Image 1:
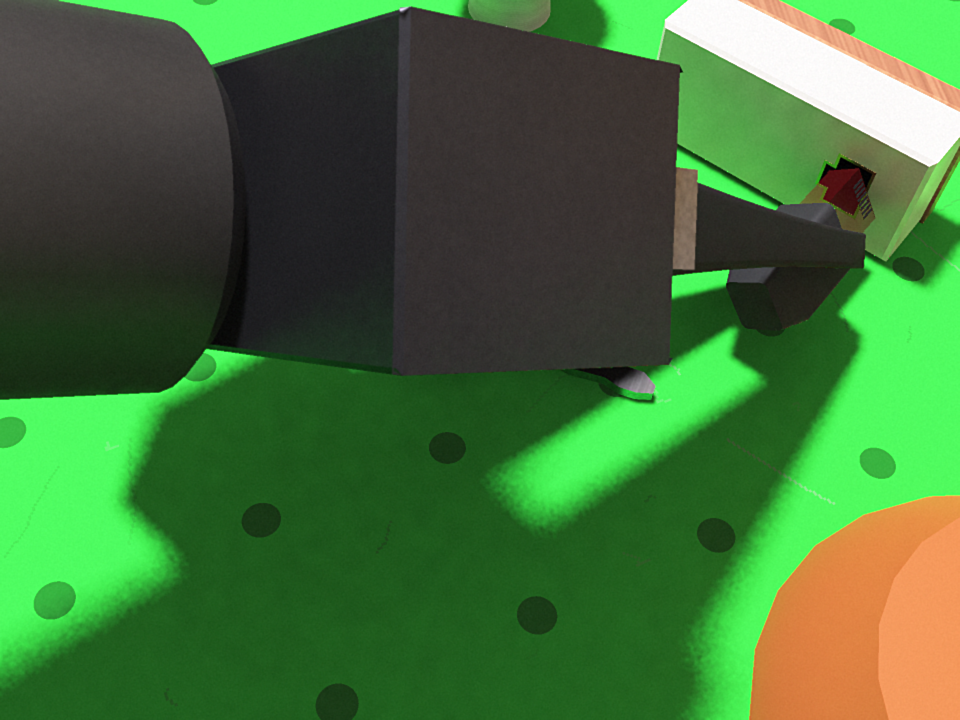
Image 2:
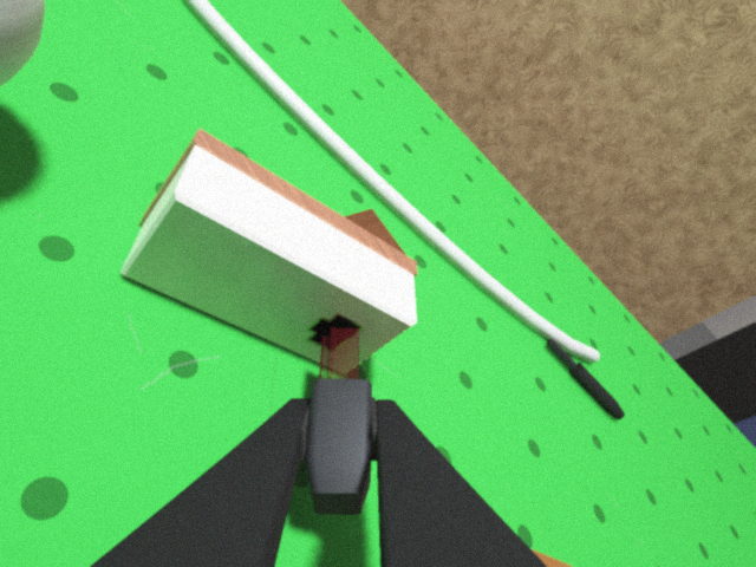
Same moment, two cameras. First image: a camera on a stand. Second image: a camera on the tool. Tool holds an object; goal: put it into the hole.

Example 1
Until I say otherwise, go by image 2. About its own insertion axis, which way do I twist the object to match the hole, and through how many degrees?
Clockwise, through 38 degrees.

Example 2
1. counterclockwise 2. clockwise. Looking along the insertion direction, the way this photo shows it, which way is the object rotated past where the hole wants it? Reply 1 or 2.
1
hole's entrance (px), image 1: (847, 186)
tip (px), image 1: (853, 193)
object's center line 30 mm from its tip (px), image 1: (778, 279)
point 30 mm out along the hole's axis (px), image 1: (772, 270)
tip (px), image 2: (345, 342)
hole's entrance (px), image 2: (335, 333)
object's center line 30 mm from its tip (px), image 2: (339, 460)
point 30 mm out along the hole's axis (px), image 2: (327, 447)
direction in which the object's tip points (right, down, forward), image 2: [0.00, -0.72, 0.70]
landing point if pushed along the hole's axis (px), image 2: (345, 334)
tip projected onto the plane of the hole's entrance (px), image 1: (859, 186)
